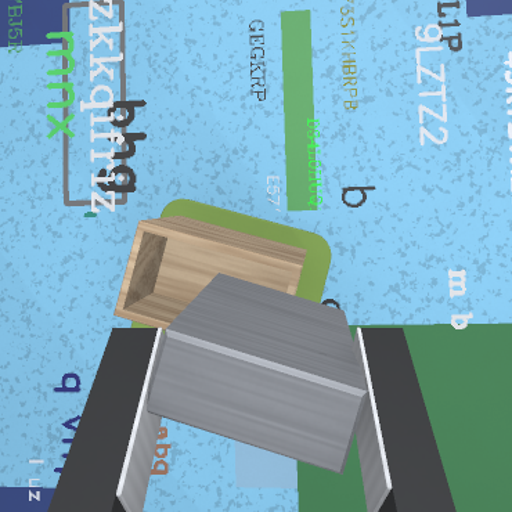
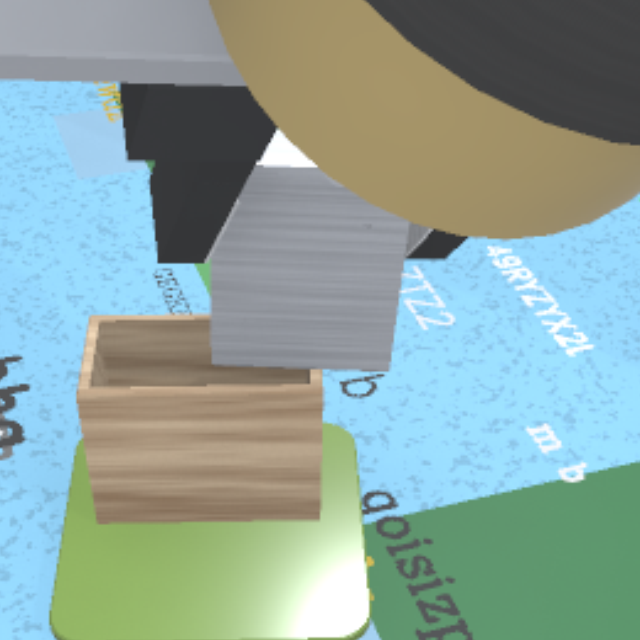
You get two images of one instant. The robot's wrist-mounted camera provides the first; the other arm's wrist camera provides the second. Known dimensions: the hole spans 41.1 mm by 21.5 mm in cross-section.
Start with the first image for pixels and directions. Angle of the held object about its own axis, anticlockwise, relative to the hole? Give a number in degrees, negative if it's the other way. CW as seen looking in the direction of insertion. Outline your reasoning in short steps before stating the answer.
Across its leading end, its midline runs from (214, 298) to (333, 334)
Matched to the hole, that would run from (214, 300) to (334, 332)
So it's rolled about 2° clockwise
=> -2
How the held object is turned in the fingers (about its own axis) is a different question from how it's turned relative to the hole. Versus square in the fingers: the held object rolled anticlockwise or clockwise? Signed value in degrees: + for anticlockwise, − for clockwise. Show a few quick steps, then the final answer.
Across its leading end, its midline runs from (214, 298) to (333, 334)
Square in the fingers, that would run from (212, 313) to (335, 318)
So it's rolled about 15° clockwise
=> -15
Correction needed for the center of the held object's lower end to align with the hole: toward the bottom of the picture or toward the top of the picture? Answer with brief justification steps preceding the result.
Leading end at (273, 316), hole at (206, 291)
Gap along the axis ≈ 1.1 mm
Pushed straight in, it lands at (274, 315)
Its miss has a component of 22.5 px toward the bottom of the picture
Scale that way ≈ 3.89 px/mm
Offset = 22.5 / 3.89 = 5.8 mm
=> up
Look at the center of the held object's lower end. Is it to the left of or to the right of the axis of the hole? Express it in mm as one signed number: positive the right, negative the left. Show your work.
Leading end at (273, 316), hole at (206, 291)
Gap along the axis ≈ 1.1 mm
Pushed straight in, it lands at (274, 315)
Its miss has a component of 68.2 px to the right
Scale that way ≈ 3.79 px/mm
Offset = 68.2 / 3.79 = 18.0 mm
=> 18.0
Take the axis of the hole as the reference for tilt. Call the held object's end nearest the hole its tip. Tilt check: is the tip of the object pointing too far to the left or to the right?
left
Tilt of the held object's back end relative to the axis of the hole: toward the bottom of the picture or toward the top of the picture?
down
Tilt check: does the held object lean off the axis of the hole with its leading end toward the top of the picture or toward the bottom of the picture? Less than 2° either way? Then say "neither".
up
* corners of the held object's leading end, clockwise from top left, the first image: (221, 275), (340, 311), (326, 357), (208, 320)
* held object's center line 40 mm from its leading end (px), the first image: (253, 401)
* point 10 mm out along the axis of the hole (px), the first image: (194, 300)
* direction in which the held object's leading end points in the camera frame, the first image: [0.04, 0.00, 1.00]
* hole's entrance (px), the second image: (201, 351)
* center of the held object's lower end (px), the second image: (300, 348)
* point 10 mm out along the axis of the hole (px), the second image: (198, 306)
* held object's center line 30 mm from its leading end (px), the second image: (309, 206)
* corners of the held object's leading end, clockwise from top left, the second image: (218, 325), (381, 332), (384, 372), (215, 365)
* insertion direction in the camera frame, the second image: [0.01, 0.68, 0.73]
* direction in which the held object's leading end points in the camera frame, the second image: [-0.04, 0.66, 0.75]
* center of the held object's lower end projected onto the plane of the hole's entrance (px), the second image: (300, 353)
